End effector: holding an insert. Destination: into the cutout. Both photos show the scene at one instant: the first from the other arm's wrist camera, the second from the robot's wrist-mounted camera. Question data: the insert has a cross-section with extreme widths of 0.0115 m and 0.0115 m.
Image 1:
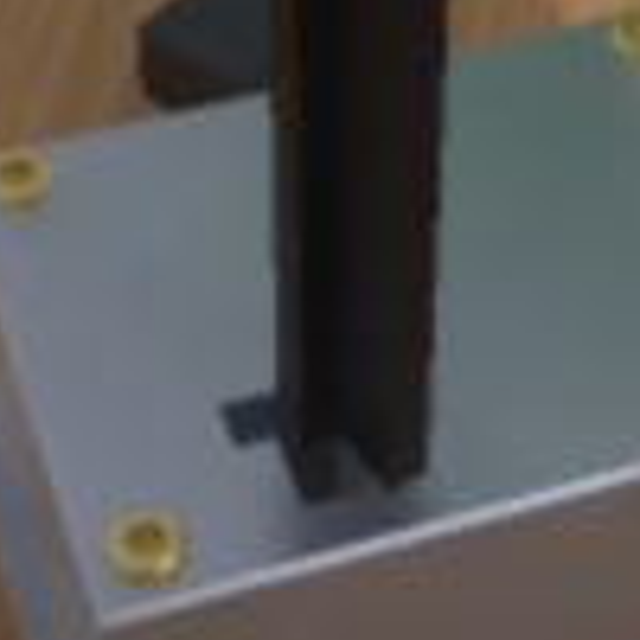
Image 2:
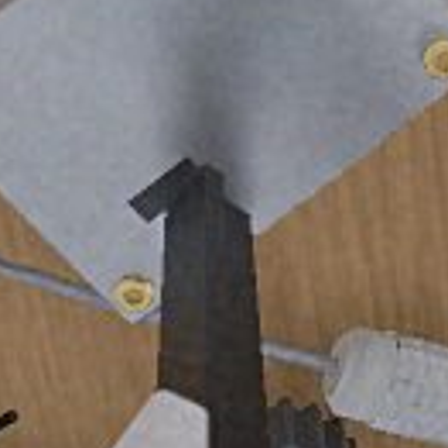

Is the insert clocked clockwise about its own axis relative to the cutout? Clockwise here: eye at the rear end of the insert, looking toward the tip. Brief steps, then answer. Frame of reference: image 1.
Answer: Across its tip, its midline runs from [314, 469] to [423, 409]
Matched to the cutout, that would run from [306, 456] to [432, 422]
So it's rolled about 16° anticlockwise
Final answer: no

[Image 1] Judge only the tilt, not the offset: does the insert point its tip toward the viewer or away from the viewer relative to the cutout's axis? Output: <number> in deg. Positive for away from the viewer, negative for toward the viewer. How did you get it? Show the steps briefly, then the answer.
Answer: Tip at [369, 439]
30 mm back along its center line: [374, 197]
If it were straight, that would be at [374, 197]
The difference has a component of 0.0 px away from the viewer
At about 9.22 px/mm, that's 0.0 / 9.22 = 0.0 mm
Its rear end leans asin(0.0 / 30) = 0° that way
Final answer: 0

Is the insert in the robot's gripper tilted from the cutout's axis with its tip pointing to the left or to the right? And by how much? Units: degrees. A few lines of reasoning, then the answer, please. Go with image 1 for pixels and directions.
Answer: Tip at [369, 439]
30 mm back along its center line: [374, 197]
If it were straight, that would be at [374, 197]
The difference has a component of 0.0 px to the right
At about 12.83 px/mm, that's 0.0 / 12.83 = 0.0 mm
Its rear end leans asin(0.0 / 30) = 0° that way
Final answer: 0°

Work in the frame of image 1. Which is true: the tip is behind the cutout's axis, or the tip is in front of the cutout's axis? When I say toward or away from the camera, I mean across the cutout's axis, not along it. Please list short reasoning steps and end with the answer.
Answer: Image 1: tip at [369, 439], cutout at [311, 441]
Image 2: tip at [214, 206], cutout at [183, 206]
Let g be the gap along the axis, d the offset away from image 1's camera, and s the offset to the right in image 1
s ≈ 5.0 mm
In image 1 it looks 0.1 mm out along the axis: 0.62 g + 0.78 d - 0.01 s = 0.1
In image 2 it looks -0.1 mm out along the axis: 0.45 g - 0.82 d - 0.34 s = -0.1
Solving: g = 1.6 mm, d = -1.1 mm
Final answer: in front
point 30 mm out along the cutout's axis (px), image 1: [310, 201]
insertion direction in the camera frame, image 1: [-0.05, 0.71, 0.70]
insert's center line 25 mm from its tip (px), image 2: [216, 285]
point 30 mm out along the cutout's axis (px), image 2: [181, 302]
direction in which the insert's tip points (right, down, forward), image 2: [-0.01, -0.26, 0.96]
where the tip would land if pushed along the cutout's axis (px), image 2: [214, 202]
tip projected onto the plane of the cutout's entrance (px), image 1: [369, 450]
